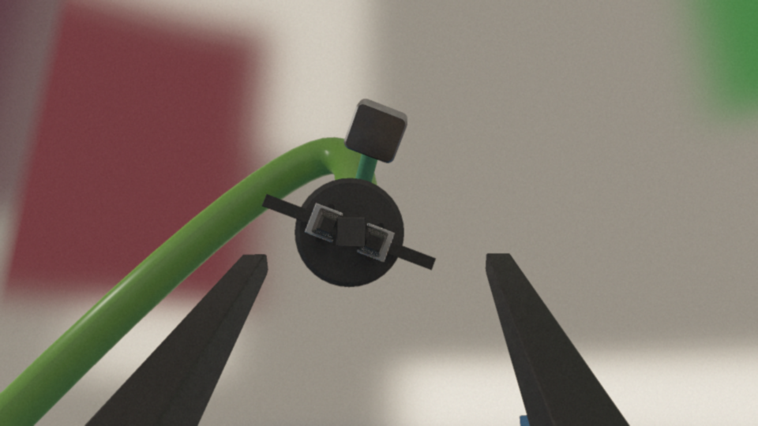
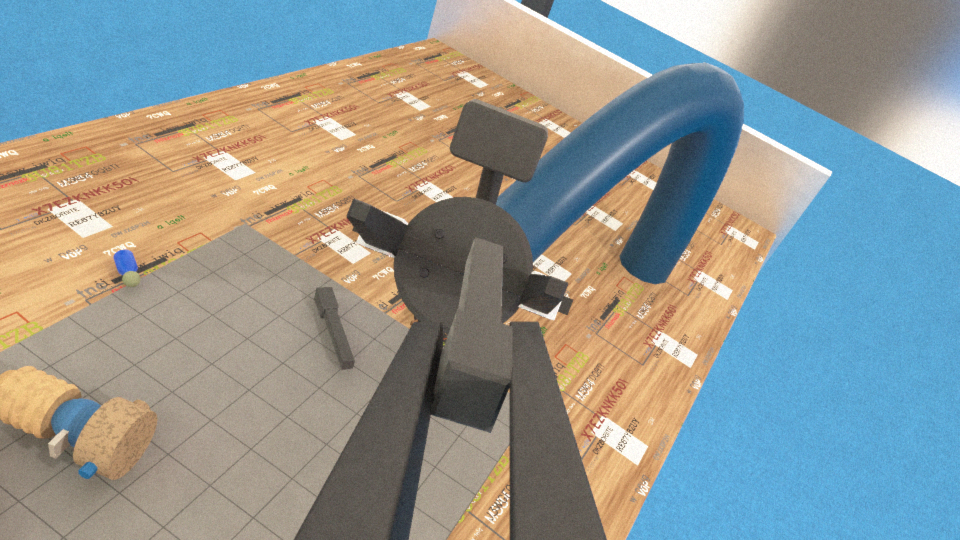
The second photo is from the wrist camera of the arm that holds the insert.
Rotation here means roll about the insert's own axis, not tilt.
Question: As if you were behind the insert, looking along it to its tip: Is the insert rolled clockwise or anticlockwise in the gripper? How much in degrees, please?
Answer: 20° clockwise

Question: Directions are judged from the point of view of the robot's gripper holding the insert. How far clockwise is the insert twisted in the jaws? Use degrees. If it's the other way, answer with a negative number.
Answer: 20

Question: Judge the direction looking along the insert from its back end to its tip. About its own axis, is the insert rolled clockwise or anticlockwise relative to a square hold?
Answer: clockwise
